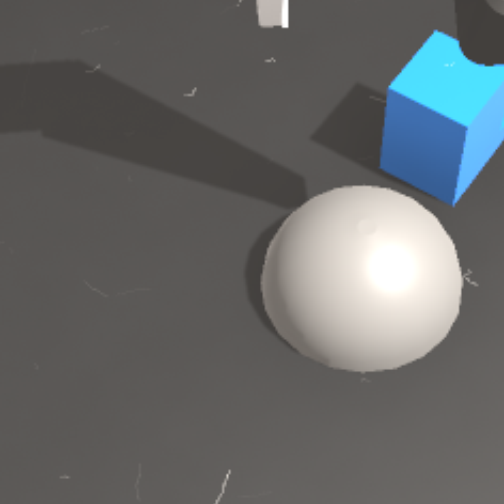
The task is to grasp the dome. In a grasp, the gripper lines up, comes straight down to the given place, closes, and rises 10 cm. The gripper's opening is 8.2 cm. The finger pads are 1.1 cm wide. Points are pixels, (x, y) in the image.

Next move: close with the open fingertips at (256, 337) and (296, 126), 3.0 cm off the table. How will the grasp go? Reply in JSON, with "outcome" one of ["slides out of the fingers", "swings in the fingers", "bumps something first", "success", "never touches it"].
{"outcome": "never touches it"}
